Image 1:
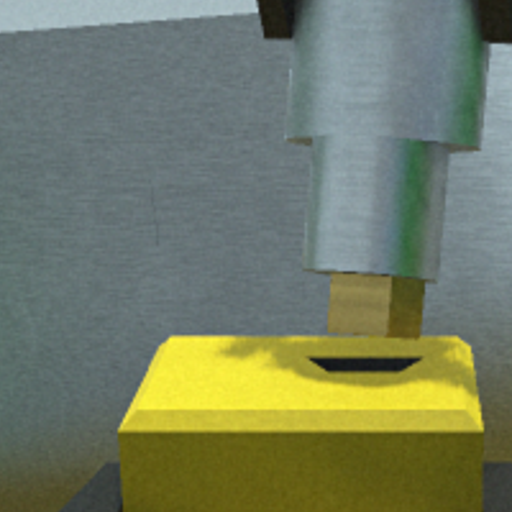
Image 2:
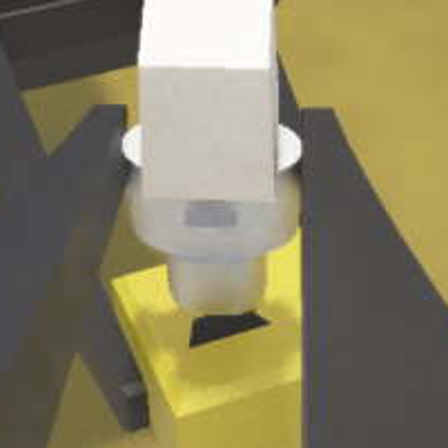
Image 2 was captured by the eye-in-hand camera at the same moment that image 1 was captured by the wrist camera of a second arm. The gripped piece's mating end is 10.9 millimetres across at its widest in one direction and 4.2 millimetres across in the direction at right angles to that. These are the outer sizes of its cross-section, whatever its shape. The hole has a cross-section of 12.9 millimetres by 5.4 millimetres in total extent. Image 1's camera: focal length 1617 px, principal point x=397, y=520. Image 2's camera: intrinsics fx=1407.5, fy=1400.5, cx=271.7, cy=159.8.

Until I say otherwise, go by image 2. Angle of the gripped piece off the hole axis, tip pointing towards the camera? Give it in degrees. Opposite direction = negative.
-17.2
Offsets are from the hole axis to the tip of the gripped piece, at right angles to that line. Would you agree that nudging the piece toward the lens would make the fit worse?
No
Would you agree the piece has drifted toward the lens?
No
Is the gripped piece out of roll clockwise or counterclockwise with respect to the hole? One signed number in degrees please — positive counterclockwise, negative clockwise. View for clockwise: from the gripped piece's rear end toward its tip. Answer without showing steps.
-23.6
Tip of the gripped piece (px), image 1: x=364, y=335
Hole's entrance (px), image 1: x=364, y=364
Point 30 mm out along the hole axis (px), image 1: x=362, y=74
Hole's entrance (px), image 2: x=224, y=323
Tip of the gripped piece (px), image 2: x=218, y=298
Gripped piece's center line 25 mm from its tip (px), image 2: x=214, y=203
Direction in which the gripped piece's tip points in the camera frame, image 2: [-0.01, 0.57, 0.82]
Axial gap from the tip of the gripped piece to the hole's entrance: 3.7 mm
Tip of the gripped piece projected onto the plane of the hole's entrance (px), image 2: x=219, y=316
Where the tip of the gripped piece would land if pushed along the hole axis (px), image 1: x=365, y=369
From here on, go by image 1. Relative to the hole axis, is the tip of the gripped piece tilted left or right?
Left
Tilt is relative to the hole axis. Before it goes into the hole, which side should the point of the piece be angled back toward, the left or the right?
It should be angled back toward the right.
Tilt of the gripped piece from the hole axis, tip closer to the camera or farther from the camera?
Closer
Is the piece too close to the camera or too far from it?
Too close
